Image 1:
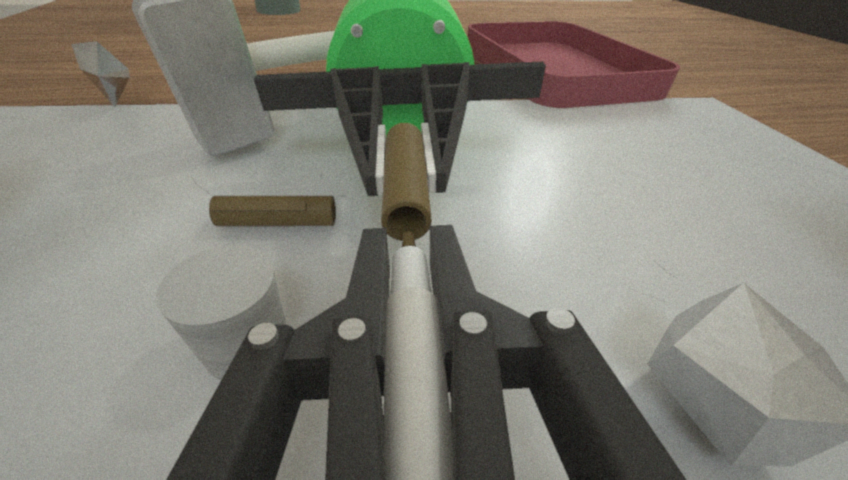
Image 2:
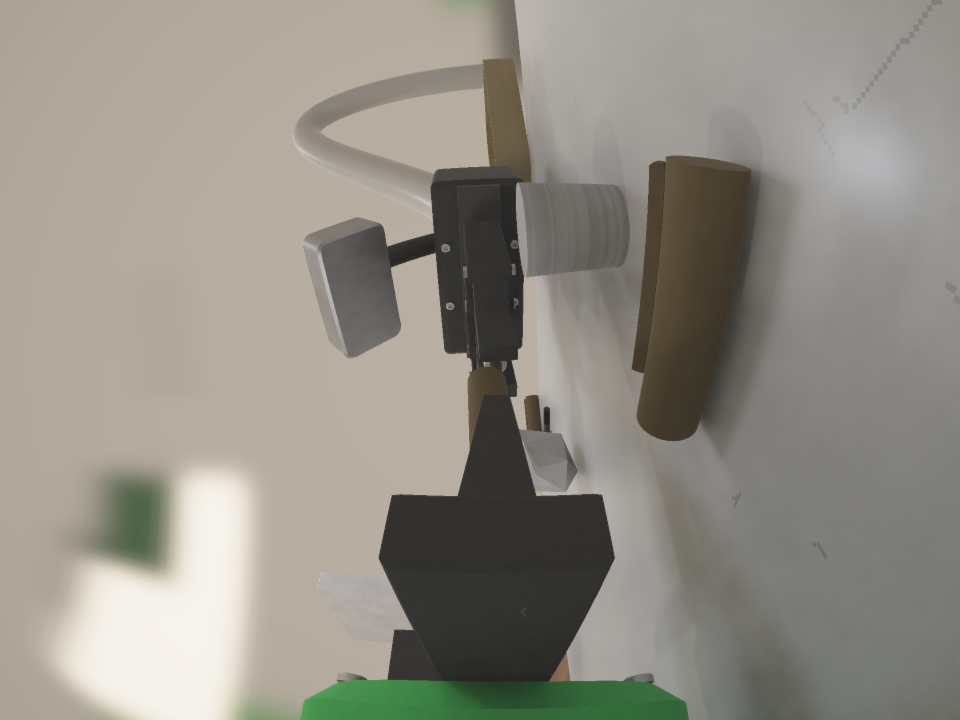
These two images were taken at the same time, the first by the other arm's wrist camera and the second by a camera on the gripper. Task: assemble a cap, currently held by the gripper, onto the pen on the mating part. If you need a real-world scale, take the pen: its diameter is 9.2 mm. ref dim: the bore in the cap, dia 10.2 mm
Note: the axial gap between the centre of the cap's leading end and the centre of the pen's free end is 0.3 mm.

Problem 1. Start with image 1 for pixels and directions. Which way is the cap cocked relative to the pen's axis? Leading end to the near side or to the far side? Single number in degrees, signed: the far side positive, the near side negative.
+1.3
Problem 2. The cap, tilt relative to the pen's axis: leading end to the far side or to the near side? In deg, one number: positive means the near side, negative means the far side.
-1.3
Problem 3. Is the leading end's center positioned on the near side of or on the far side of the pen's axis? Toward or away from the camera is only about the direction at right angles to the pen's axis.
near side
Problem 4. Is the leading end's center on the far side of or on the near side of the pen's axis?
near side
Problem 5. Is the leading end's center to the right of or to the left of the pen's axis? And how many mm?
0.3 mm left
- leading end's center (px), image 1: (406, 222)
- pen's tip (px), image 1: (408, 235)
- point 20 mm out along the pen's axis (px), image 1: (406, 196)
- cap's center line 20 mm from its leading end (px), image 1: (405, 182)
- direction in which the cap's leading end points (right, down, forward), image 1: [0.03, 0.65, -0.76]
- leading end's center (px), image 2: (486, 381)
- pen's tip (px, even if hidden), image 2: (498, 380)
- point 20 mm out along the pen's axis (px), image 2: (504, 420)
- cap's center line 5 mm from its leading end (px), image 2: (487, 390)
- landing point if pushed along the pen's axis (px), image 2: (486, 381)
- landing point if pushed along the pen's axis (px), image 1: (406, 223)
